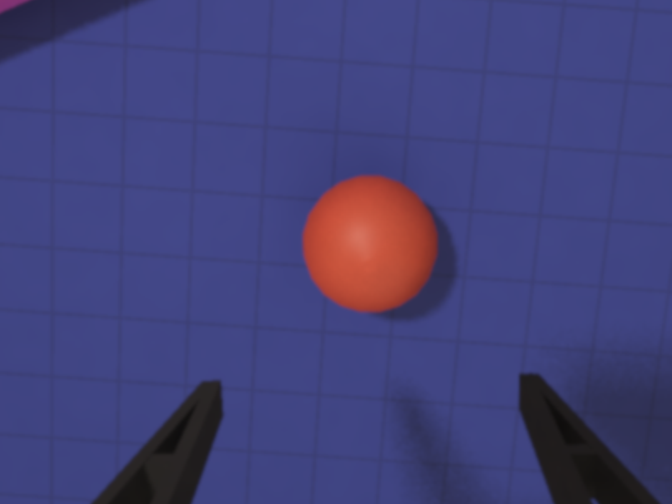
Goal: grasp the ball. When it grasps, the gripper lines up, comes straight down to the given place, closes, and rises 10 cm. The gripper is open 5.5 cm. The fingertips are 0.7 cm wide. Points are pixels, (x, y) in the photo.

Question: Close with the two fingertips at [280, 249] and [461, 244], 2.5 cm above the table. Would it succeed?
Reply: Yes
